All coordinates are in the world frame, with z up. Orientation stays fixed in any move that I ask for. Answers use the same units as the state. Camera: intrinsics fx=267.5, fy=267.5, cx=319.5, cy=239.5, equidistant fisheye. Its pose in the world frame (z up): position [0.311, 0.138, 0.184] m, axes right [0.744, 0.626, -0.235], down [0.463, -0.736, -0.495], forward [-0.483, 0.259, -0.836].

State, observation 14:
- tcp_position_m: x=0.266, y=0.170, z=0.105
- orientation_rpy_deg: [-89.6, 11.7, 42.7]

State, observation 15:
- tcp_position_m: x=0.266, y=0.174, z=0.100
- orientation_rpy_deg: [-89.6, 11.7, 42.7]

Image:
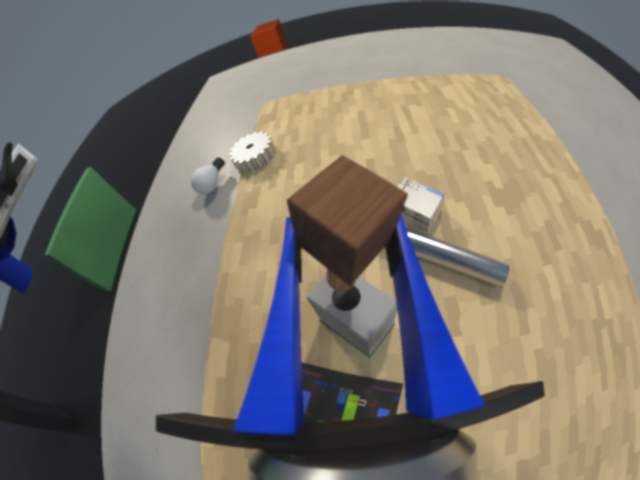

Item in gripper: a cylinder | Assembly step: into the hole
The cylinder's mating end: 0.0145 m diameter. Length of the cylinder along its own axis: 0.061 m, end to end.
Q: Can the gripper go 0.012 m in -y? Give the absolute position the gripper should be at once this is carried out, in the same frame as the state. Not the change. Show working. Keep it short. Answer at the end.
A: Now at x=0.266, y=0.174, z=0.100
Move by x=0.000, y=-0.012, z=0.000
x: 0.266 + 0.000 = 0.266
y: 0.174 - 0.012 = 0.162
z: 0.100 + 0.000 = 0.100
Answer: x=0.266, y=0.162, z=0.100
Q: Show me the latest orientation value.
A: [-89.6, 11.7, 42.7]
